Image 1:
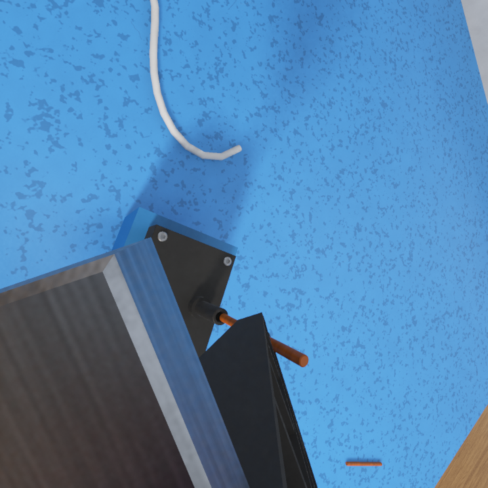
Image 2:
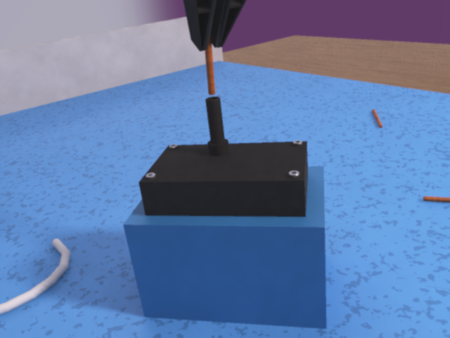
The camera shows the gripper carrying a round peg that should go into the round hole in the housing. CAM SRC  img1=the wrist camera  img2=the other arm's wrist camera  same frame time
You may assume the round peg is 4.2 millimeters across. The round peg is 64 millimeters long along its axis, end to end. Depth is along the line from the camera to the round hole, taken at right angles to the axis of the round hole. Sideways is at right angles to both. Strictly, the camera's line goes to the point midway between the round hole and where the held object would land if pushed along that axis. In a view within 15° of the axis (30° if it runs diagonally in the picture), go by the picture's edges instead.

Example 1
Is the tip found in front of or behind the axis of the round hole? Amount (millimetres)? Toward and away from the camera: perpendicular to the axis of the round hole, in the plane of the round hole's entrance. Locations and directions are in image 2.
0 mm
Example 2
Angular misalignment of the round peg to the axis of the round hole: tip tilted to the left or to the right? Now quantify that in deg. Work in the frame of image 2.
left, 2°
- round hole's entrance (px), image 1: (220, 316)
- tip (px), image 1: (223, 317)
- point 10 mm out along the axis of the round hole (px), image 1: (229, 320)
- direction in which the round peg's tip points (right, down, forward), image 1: [-0.48, -0.02, 0.88]
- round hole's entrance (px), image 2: (212, 98)
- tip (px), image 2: (211, 94)
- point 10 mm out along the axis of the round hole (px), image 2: (210, 81)
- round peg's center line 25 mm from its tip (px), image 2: (208, 51)
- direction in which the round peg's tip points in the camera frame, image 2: [0.07, 0.91, 0.40]
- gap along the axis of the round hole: 2 mm
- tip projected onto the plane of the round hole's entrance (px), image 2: (212, 98)
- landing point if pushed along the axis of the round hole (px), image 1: (221, 316)
